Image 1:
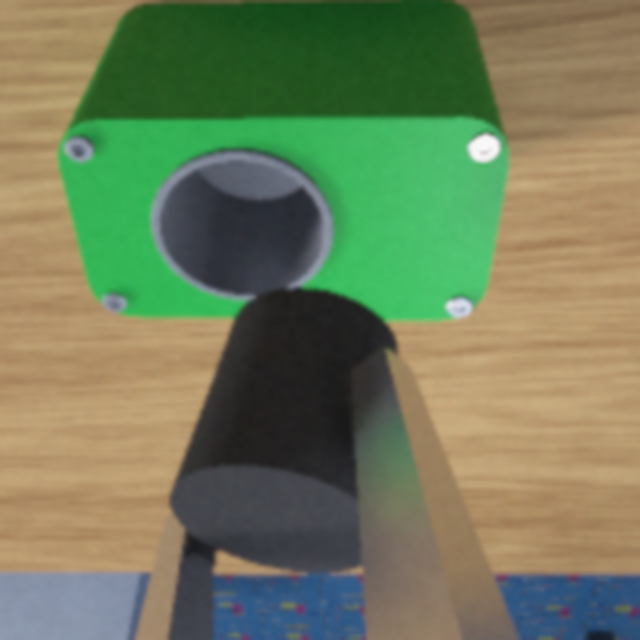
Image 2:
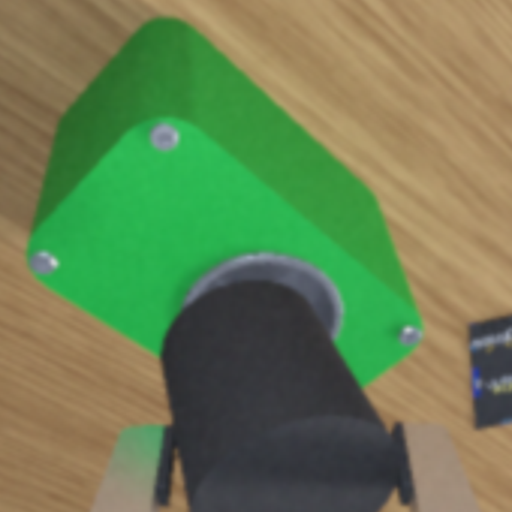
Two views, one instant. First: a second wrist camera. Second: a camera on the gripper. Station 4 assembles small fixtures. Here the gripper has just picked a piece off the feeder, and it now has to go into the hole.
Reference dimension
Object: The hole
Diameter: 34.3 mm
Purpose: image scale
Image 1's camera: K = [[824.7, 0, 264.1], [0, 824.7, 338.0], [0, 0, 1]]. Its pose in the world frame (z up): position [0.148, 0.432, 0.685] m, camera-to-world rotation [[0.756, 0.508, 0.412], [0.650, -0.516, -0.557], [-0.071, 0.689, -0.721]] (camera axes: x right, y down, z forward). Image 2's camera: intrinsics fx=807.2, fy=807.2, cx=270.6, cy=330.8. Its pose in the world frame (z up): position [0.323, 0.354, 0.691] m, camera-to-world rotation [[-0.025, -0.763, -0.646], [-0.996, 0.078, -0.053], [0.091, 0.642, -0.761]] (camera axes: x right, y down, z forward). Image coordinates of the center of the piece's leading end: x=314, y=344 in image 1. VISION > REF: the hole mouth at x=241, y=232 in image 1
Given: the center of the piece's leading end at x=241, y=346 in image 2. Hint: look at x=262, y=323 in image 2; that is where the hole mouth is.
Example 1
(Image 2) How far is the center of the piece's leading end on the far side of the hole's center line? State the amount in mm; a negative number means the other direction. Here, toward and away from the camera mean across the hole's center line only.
-16.4

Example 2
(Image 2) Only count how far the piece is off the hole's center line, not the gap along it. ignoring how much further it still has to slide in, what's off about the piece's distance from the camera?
it's too close

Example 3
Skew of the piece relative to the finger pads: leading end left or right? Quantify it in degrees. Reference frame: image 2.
left, 16°

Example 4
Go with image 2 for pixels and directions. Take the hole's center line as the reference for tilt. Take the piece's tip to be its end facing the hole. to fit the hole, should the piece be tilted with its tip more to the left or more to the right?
right

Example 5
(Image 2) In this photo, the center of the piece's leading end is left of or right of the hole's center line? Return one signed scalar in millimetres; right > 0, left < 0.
-5.0

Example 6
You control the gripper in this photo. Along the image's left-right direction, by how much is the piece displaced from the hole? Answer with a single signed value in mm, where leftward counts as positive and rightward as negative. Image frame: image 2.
+5.0 mm
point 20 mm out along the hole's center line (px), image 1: x=232, y=295
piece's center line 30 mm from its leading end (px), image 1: x=284, y=483
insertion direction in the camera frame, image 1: [0.07, -0.69, 0.72]
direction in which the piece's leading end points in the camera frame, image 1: [0.20, -0.77, 0.61]
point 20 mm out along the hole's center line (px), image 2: x=269, y=382
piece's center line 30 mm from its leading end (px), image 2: x=285, y=461
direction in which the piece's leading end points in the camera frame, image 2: [-0.28, -0.63, 0.73]
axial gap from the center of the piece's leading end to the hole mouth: 25.9 mm
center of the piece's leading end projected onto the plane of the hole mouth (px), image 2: x=233, y=268
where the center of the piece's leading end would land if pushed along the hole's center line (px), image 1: x=317, y=259
